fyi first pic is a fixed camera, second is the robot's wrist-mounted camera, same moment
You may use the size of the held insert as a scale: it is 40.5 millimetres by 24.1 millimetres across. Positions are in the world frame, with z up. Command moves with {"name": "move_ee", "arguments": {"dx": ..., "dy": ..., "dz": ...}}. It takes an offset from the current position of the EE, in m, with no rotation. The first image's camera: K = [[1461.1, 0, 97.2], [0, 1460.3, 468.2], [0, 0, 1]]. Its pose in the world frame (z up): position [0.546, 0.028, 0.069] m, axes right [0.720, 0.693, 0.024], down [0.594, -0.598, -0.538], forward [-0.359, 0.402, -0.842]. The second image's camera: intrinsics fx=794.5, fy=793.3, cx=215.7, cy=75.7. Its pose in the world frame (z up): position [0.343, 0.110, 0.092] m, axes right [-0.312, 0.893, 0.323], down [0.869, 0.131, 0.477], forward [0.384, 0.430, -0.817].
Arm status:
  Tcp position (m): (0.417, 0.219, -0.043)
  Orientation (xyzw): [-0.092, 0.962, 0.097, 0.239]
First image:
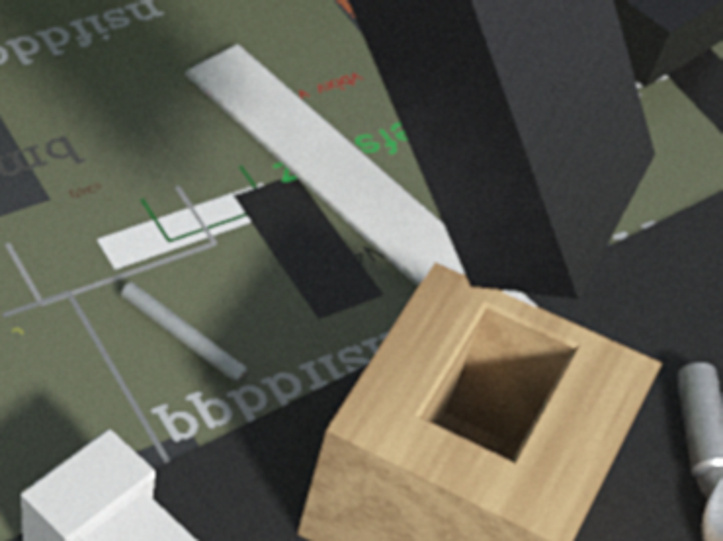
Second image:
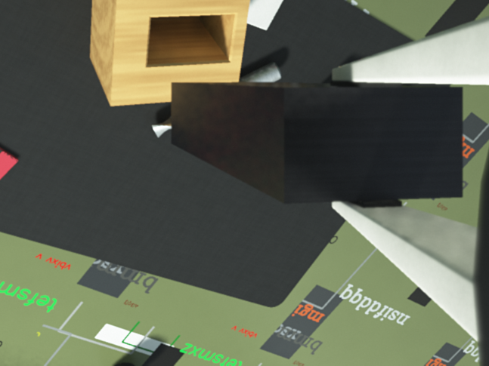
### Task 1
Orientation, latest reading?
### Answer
[-0.092, 0.962, 0.097, 0.239]
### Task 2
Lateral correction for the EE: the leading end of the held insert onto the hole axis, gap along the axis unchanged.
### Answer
{"name": "move_ee", "arguments": {"dx": -0.001, "dy": 0.008, "dz": 0.000}}
